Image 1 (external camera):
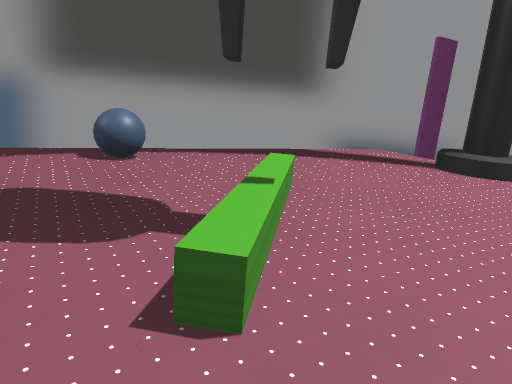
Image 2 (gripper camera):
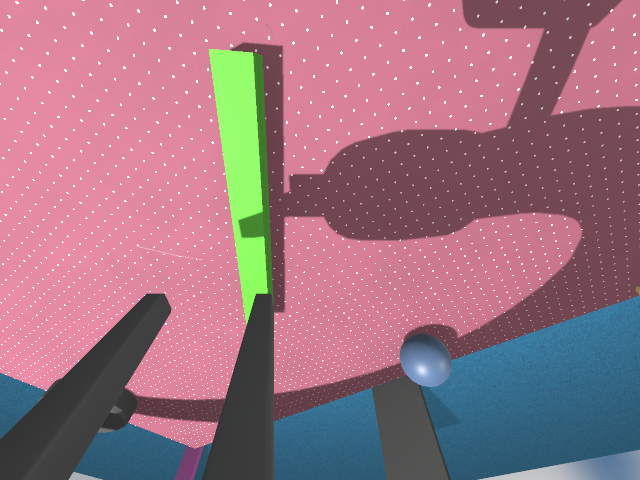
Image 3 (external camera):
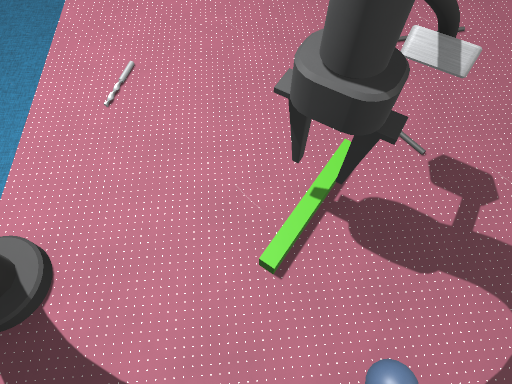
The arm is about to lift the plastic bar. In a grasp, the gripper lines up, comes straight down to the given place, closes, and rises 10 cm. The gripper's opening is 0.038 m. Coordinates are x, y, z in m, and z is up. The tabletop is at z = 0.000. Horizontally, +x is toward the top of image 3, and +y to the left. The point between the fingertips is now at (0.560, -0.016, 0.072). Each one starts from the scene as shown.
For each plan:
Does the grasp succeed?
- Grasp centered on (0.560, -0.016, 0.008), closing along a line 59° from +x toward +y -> Yes
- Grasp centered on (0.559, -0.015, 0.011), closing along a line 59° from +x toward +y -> Yes
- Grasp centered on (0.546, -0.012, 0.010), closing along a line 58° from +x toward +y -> Yes
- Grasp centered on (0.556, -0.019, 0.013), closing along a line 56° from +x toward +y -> Yes
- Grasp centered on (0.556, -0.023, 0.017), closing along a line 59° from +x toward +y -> Yes
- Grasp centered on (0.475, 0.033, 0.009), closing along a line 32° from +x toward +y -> No
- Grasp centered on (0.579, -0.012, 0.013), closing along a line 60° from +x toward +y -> No
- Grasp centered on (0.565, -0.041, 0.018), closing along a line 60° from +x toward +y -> No
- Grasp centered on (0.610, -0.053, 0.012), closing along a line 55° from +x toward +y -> Yes
